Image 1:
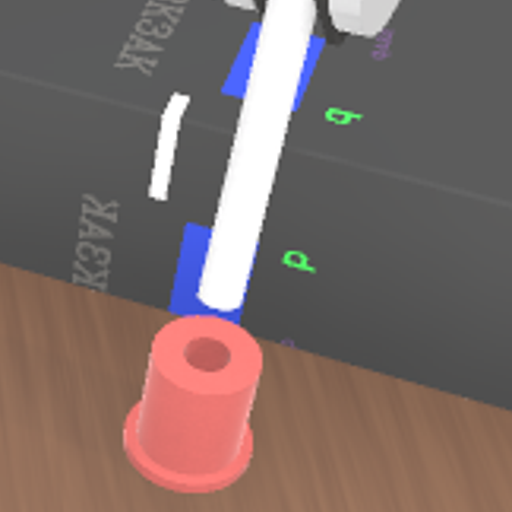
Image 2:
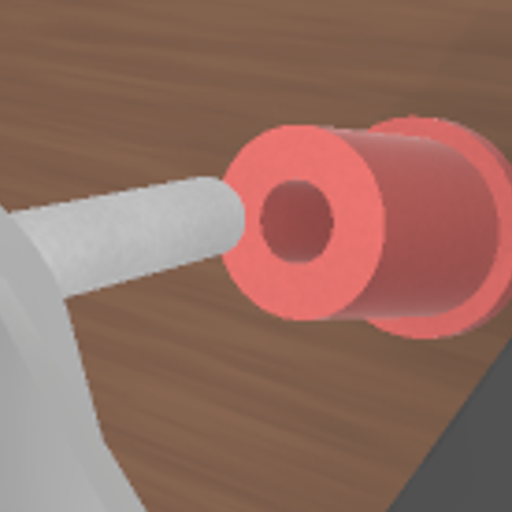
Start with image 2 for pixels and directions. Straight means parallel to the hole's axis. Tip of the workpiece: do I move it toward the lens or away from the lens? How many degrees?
Toward the lens, 11°

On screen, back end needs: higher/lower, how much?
Higher, 7°

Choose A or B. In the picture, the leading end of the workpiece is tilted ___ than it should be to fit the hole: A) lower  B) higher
B
